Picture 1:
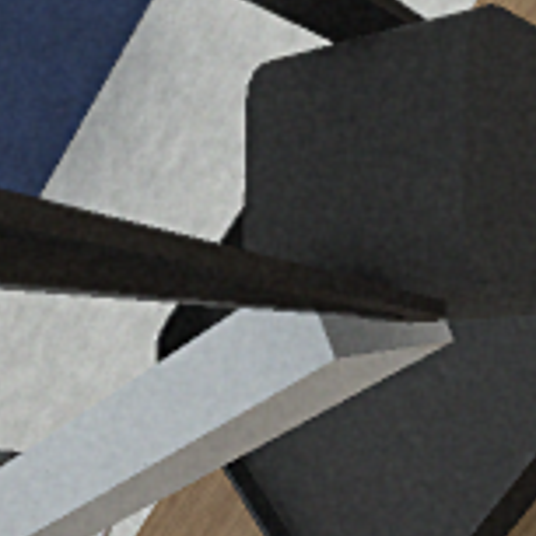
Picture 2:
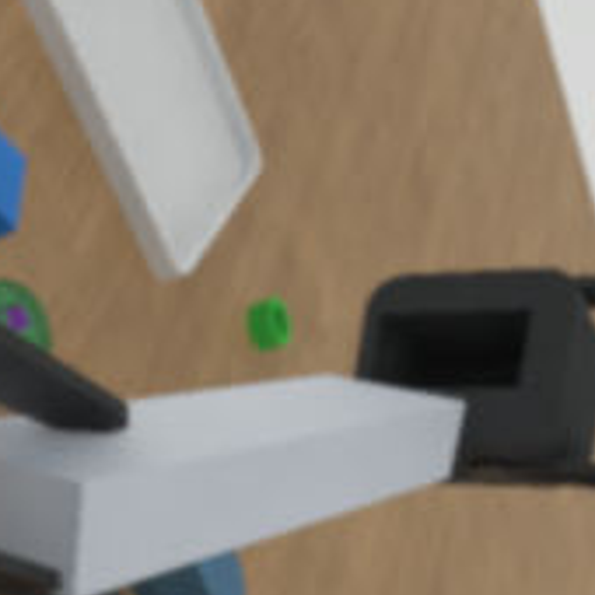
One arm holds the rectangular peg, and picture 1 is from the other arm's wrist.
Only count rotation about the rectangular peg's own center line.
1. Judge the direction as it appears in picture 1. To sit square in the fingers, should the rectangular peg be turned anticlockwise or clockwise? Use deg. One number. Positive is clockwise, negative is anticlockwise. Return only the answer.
19
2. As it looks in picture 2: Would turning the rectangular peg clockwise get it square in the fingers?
no
